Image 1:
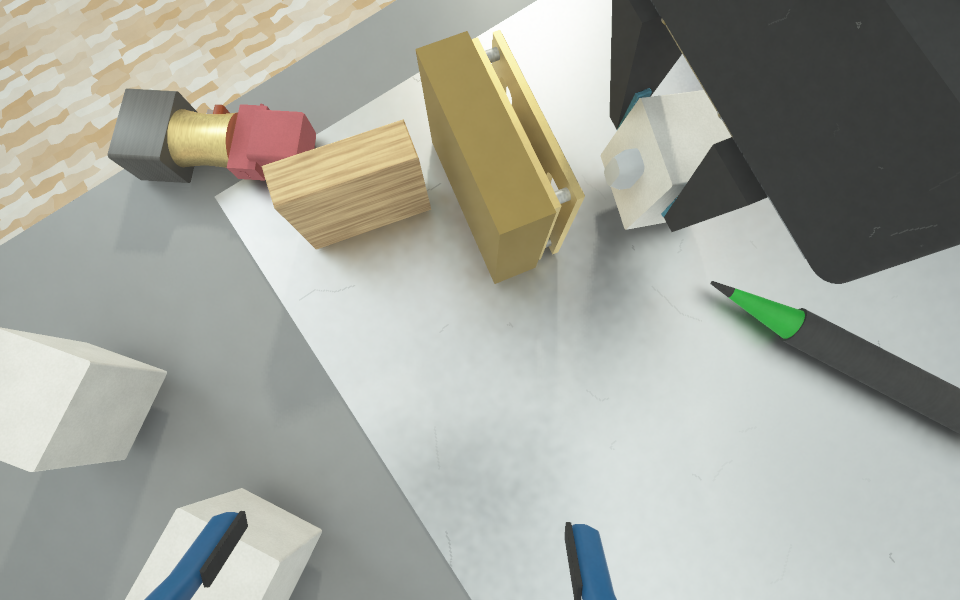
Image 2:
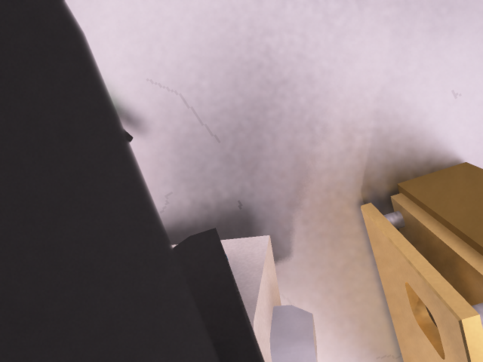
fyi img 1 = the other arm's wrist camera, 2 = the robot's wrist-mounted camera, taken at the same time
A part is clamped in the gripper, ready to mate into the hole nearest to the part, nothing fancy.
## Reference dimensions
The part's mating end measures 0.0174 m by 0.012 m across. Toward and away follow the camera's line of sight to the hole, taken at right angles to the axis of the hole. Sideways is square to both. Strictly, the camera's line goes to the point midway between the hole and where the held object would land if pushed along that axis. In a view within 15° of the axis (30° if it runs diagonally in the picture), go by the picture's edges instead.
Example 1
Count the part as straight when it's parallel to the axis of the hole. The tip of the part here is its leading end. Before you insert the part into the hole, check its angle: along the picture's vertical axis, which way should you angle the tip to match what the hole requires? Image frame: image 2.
Up

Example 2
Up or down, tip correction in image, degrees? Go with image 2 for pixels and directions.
Up 12°

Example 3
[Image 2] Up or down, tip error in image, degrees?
Down 12°

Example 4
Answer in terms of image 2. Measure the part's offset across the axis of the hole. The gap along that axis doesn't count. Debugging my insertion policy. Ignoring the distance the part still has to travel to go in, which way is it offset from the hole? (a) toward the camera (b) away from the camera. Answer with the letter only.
b

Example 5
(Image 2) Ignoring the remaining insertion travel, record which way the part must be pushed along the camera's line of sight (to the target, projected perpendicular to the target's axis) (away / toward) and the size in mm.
Toward, 3 mm

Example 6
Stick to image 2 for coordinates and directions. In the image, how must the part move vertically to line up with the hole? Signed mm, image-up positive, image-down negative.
-2 mm

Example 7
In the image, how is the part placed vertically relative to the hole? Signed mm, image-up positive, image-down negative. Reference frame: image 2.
+2 mm
